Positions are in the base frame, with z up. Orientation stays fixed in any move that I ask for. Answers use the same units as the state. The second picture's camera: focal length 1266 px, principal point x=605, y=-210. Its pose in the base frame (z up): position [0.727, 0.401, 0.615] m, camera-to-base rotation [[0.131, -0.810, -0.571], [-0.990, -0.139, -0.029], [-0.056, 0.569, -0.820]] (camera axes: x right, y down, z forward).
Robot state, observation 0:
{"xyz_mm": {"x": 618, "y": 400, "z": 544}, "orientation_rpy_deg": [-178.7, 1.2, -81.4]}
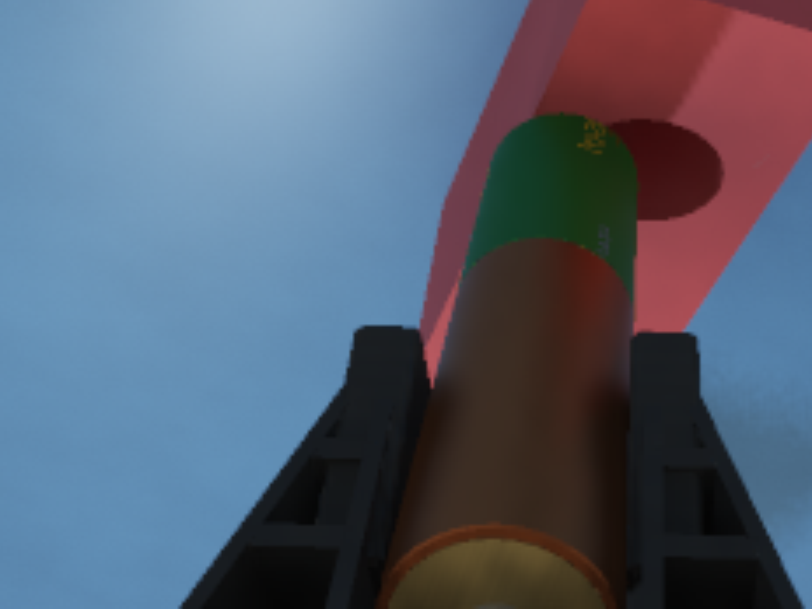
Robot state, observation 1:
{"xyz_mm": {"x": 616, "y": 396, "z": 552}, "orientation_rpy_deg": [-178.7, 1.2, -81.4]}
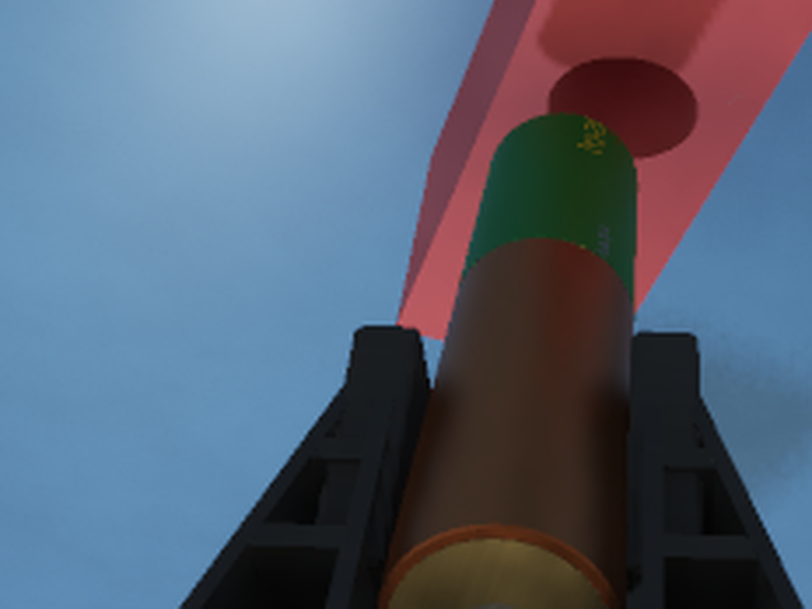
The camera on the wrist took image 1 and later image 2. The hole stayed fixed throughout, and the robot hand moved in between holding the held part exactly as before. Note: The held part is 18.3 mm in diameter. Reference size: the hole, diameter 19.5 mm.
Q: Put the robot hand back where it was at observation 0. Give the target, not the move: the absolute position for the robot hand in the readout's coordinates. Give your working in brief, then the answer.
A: Now at {"x": 616, "y": 396, "z": 552}
Move by {"x": 2, "y": 4, "z": -8}
x: 616 + 2 = 618
y: 396 + 4 = 400
z: 552 - 8 = 544
Answer: {"x": 618, "y": 400, "z": 544}
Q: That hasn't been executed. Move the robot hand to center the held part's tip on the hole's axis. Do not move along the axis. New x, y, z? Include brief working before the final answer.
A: Now at {"x": 616, "y": 396, "z": 552}
Move by {"x": 1, "y": -7, "z": 0}
x: 616 + 1 = 617
y: 396 - 7 = 389
z: 552 + 0 = 552
Answer: {"x": 617, "y": 389, "z": 552}
